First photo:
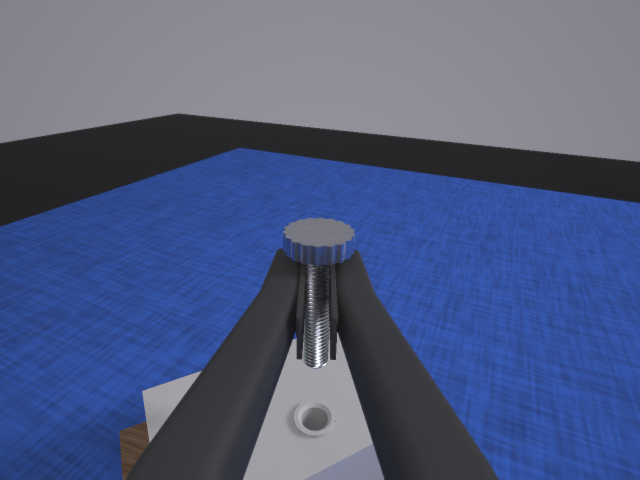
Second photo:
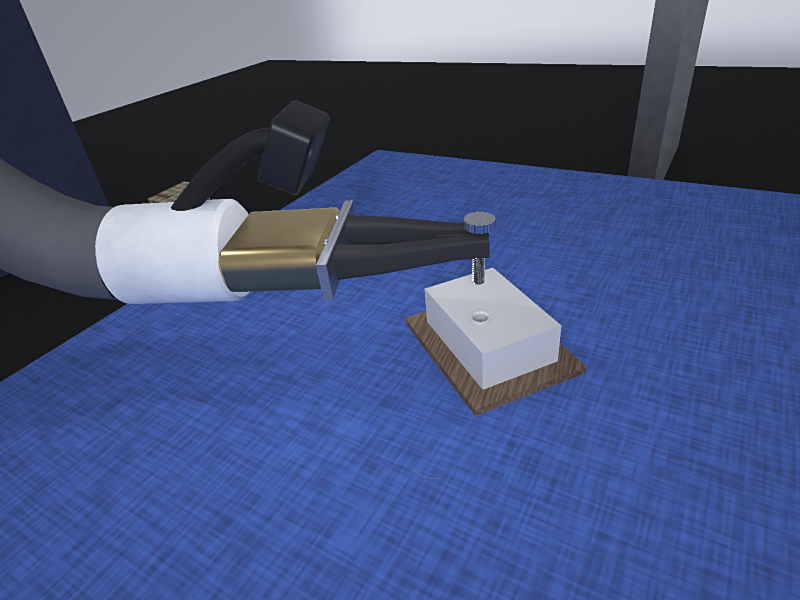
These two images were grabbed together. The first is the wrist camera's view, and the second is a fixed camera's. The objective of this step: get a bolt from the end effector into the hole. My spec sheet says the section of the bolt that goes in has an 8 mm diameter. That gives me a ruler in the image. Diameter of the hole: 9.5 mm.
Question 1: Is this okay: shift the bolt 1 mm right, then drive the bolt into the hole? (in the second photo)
Yes. It's already straight, so go ahead.
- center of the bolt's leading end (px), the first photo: x=315, y=360
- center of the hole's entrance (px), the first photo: x=314, y=416
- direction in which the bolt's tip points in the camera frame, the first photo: [-0.03, 0.90, 0.42]
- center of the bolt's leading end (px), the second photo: x=478, y=281
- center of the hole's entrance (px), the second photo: x=480, y=316
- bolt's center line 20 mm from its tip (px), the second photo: x=478, y=254
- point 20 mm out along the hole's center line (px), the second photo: x=480, y=291
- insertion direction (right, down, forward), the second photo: [0.09, 0.82, 0.57]
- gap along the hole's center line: 28 mm
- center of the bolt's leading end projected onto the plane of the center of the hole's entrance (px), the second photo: x=478, y=316
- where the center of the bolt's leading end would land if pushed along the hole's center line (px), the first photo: x=314, y=419

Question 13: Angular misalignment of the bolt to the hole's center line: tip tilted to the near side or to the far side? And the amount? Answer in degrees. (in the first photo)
1 degree to the near side
